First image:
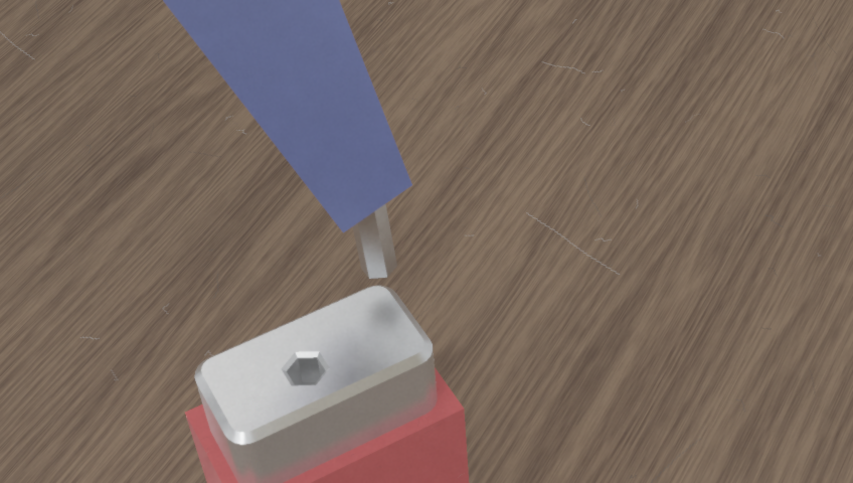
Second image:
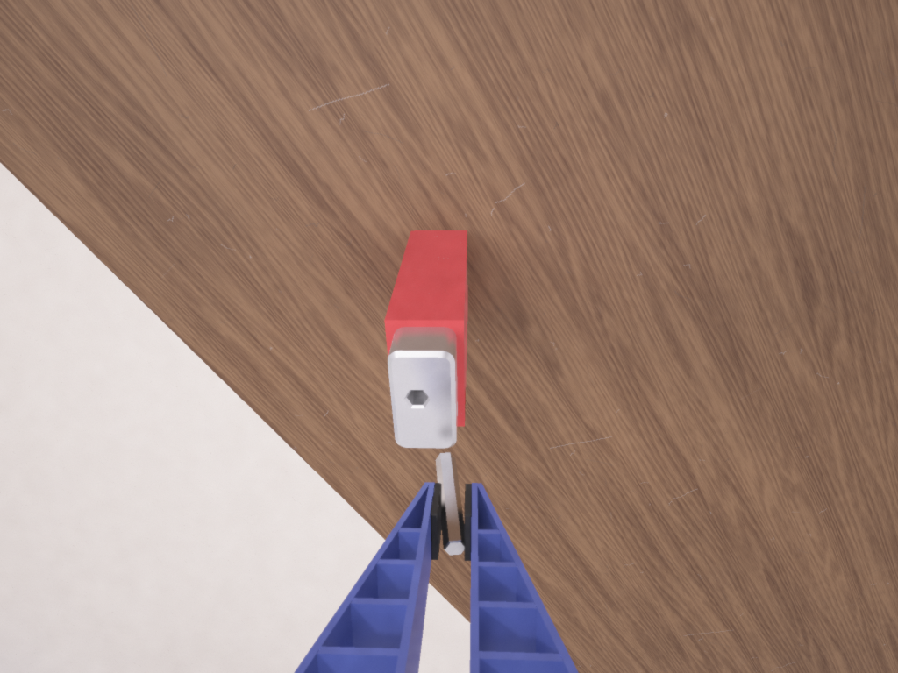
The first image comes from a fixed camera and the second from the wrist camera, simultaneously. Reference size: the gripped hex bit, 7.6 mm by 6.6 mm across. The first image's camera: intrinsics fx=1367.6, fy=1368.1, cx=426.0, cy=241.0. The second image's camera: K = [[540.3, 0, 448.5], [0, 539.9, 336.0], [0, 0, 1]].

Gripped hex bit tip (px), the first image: x=379, y=268
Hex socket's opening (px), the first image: x=305, y=368
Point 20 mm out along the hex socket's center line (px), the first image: x=292, y=304
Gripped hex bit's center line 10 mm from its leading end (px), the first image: x=372, y=232
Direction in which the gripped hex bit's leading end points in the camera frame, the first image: [0.13, 0.75, 0.64]
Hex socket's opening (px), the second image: x=417, y=399
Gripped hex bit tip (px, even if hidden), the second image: x=445, y=458
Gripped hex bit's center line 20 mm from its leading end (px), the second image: x=449, y=498
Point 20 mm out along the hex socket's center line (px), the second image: x=411, y=435
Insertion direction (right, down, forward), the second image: [0.04, -0.52, 0.86]
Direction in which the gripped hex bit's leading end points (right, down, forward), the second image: [-0.08, -0.50, 0.86]
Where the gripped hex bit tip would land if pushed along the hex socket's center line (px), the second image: x=446, y=445
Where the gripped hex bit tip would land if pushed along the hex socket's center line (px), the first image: x=382, y=291

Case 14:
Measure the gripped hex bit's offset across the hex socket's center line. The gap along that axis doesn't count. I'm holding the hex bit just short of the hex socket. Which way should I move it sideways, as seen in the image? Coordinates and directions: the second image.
Left.

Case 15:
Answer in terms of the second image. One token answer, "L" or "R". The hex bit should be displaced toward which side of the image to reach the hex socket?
L

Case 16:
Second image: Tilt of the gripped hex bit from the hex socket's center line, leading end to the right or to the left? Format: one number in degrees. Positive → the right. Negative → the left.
-7

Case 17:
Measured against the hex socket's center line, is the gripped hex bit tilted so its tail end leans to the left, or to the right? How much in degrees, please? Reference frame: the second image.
7° right

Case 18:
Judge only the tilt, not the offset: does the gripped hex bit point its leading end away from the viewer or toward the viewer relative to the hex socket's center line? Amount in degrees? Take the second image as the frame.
1° away

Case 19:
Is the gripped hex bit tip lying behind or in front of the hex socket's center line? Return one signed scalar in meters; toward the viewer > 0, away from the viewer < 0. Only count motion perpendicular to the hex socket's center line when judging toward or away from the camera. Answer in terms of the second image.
-0.0216

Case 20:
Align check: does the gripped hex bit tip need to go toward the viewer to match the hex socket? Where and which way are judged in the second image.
Yes

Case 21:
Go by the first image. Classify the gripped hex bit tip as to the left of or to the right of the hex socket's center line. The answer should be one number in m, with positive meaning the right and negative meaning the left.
0.0184

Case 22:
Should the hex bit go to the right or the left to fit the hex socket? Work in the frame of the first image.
It should go to the left.

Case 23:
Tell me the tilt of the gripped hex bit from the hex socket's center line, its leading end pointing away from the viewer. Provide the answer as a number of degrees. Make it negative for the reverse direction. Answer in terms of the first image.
-7

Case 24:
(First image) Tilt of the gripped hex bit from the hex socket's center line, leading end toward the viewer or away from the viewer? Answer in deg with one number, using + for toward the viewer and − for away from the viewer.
7
